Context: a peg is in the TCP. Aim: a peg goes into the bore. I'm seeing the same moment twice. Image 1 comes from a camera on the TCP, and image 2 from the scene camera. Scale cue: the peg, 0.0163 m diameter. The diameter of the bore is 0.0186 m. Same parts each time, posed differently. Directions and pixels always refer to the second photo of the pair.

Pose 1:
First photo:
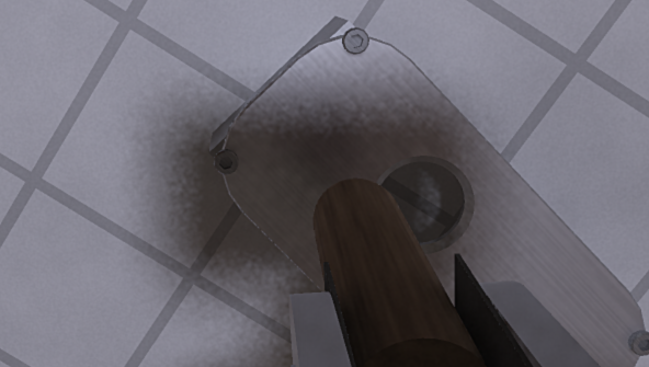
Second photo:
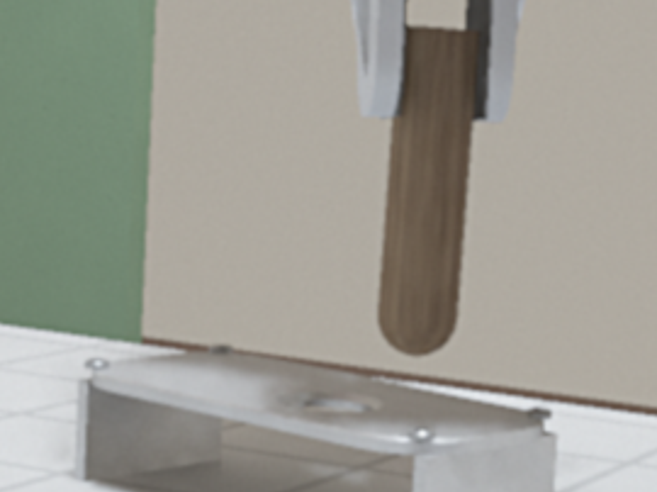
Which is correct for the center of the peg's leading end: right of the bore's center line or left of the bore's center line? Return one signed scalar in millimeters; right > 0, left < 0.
16.4

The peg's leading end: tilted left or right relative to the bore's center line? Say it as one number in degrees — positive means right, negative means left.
-1

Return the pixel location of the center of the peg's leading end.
x=414, y=355

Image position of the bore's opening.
x=330, y=401

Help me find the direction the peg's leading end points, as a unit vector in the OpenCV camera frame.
[-0.08, 0.99, 0.06]

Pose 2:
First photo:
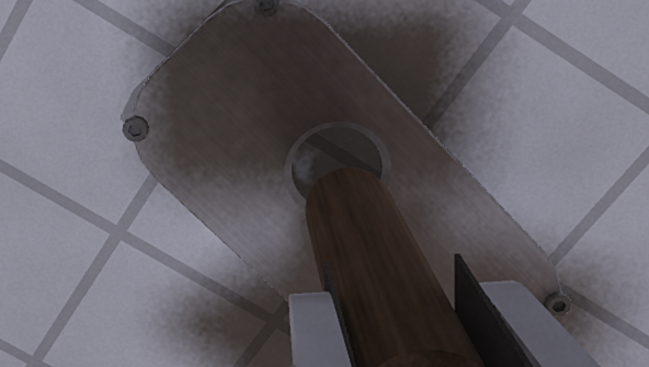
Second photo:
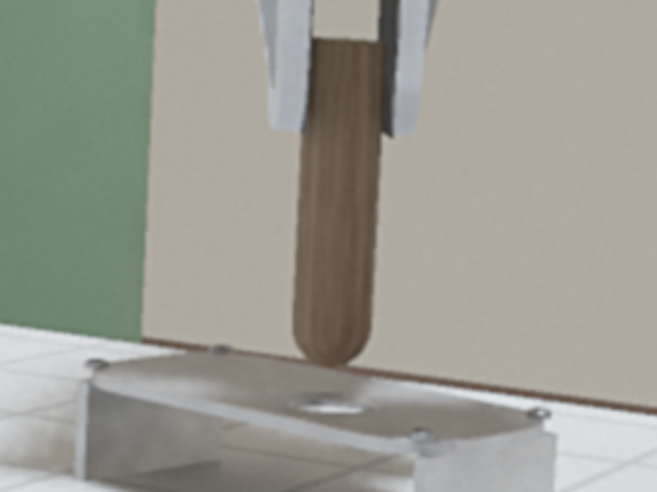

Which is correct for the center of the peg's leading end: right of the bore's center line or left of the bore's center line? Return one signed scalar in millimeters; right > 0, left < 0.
-0.4

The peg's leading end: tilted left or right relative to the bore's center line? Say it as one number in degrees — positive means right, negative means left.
0

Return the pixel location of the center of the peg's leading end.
x=329, y=365

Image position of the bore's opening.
x=330, y=401

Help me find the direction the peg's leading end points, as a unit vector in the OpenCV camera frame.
[-0.06, 0.99, 0.14]

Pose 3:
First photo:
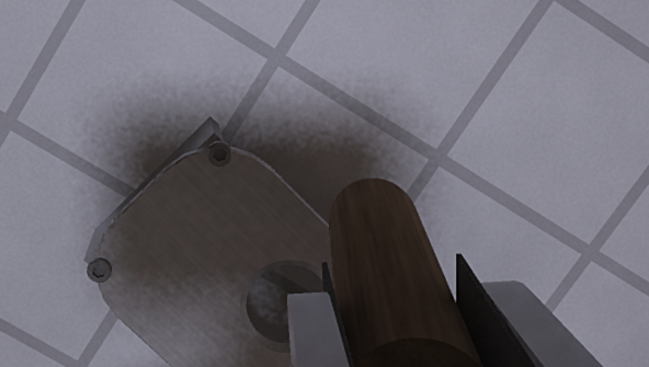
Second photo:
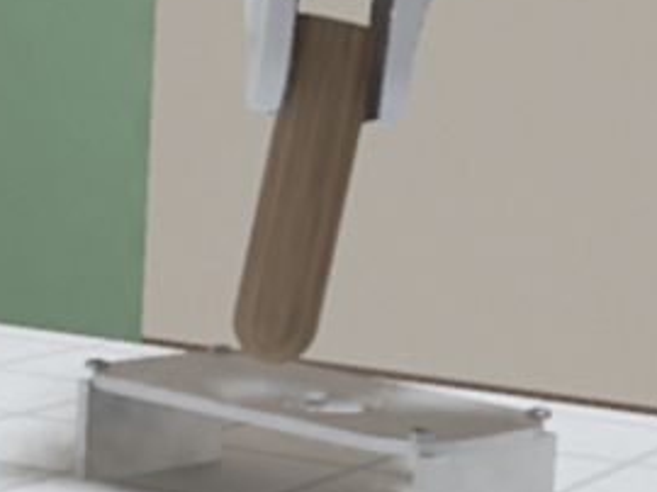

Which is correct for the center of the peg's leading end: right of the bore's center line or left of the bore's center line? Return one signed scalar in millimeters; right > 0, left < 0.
-12.6

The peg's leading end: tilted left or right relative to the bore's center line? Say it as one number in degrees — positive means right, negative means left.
-9

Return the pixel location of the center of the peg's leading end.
x=266, y=362

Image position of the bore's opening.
x=330, y=401

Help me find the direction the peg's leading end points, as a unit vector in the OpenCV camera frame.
[-0.21, 0.98, 0.02]

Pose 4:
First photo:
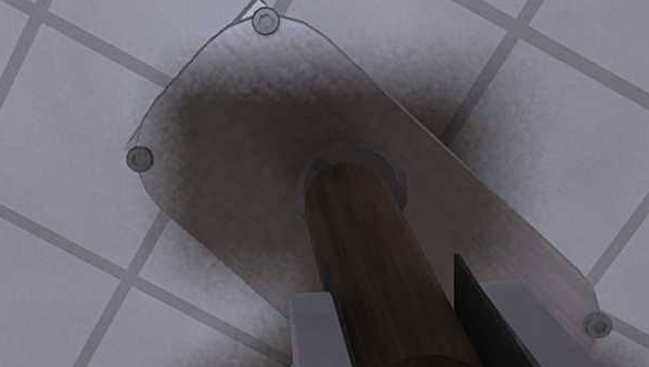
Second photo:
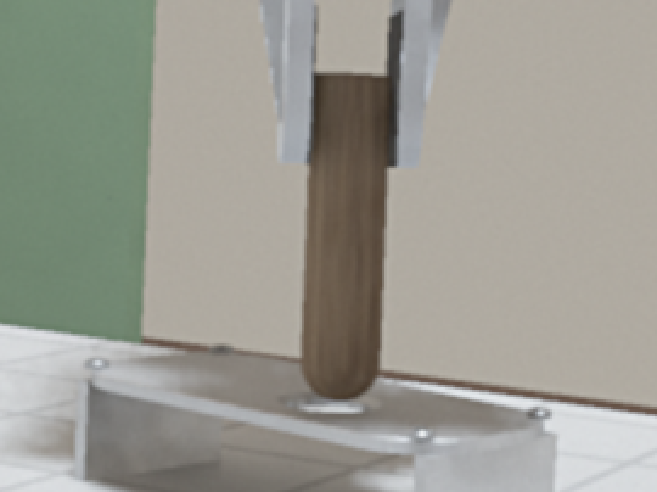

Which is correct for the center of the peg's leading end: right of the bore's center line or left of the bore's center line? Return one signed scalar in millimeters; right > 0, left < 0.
1.8

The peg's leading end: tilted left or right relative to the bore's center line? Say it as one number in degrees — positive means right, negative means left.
1

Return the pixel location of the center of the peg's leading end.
x=339, y=401

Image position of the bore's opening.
x=330, y=401

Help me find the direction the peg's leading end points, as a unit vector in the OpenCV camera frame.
[-0.04, 1.00, 0.01]

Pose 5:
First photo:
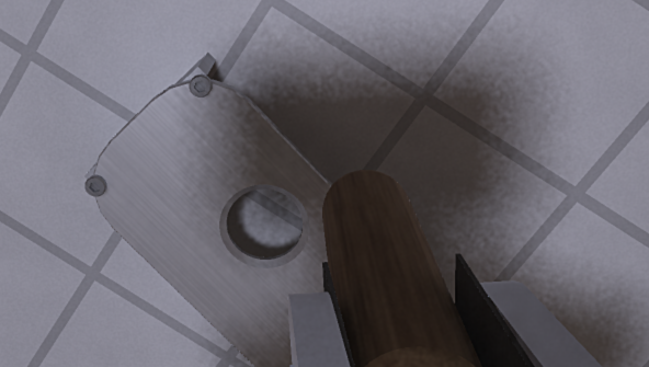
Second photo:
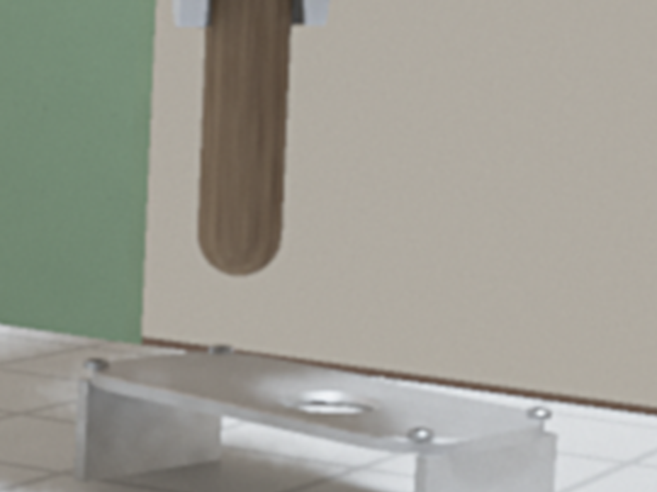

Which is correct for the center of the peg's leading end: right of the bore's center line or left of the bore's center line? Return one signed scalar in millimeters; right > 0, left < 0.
-19.2

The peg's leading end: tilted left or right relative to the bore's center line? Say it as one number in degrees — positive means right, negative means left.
0

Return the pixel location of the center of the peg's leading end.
x=238, y=275

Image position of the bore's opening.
x=330, y=401

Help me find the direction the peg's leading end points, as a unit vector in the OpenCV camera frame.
[-0.05, 0.99, 0.09]

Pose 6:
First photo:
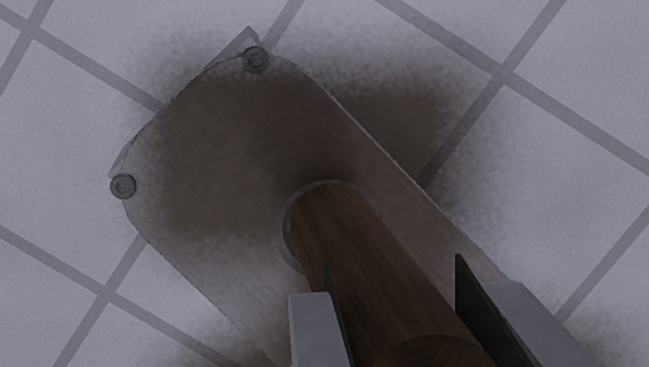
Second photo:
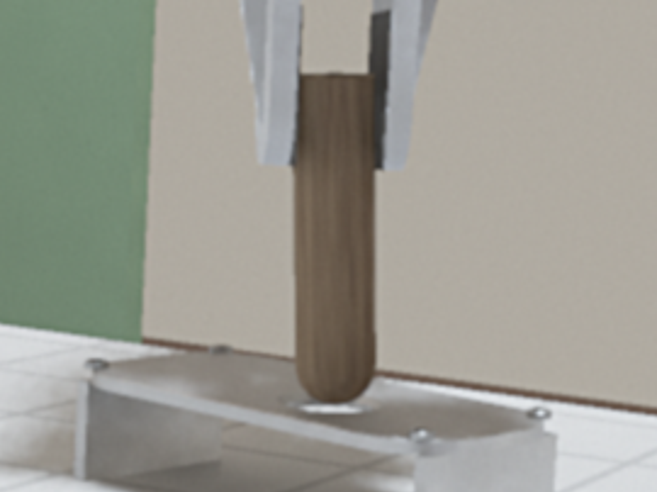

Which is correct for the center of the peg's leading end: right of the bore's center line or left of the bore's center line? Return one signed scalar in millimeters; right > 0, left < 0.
1.2

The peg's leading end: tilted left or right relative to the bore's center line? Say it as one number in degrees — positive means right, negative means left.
3

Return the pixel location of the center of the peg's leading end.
x=336, y=404

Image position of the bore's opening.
x=330, y=401

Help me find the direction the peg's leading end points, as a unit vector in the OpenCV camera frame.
[0.00, 0.99, 0.14]
